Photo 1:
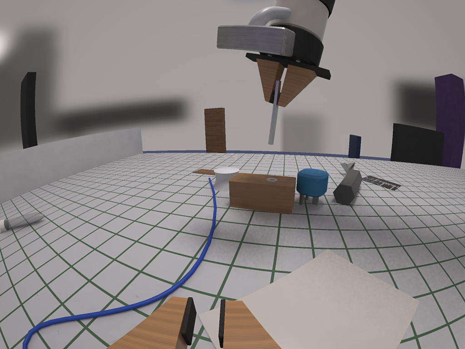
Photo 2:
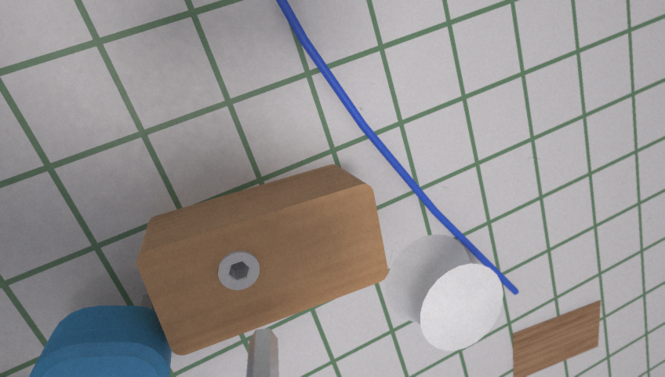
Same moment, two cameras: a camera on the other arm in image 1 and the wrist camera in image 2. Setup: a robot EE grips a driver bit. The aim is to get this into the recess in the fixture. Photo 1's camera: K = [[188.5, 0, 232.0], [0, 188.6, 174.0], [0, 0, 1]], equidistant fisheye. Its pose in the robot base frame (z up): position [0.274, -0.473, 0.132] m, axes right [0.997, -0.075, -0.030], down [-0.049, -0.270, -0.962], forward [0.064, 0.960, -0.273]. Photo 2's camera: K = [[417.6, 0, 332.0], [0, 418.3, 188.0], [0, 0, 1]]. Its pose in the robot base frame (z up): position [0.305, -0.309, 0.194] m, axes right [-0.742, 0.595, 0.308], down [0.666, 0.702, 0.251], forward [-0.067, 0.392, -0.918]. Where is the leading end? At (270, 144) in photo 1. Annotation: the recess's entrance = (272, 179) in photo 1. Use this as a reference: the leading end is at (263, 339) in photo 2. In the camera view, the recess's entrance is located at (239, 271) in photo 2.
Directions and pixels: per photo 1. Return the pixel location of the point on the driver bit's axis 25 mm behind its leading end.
(273, 123)
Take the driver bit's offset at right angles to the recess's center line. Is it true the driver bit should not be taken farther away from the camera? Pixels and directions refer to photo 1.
No
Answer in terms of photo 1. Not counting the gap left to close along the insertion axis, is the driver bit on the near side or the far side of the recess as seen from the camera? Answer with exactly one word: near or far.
near
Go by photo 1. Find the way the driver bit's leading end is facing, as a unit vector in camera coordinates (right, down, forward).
[-0.08, 0.92, 0.39]
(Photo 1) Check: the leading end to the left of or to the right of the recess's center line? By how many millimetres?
Left, 2.5 mm
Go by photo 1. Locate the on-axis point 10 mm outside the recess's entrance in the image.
(272, 171)
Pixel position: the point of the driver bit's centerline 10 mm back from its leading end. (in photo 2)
(262, 364)
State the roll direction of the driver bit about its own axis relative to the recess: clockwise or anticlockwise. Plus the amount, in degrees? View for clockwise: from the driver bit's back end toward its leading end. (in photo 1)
Clockwise, 12°
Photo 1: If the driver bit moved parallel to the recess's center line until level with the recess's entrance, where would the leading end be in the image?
(270, 180)
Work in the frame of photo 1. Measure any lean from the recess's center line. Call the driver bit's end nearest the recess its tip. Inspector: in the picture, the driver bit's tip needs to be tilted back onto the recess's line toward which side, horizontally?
Right
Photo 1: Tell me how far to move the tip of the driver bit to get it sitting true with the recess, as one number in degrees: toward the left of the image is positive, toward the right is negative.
-8°
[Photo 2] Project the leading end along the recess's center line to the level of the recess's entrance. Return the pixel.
(242, 262)
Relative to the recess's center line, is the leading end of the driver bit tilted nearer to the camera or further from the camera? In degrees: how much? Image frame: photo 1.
Further, 6°
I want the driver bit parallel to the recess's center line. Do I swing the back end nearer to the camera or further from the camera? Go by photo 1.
Further
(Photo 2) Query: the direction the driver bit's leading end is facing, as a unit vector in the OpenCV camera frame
[-0.15, -0.22, 0.96]
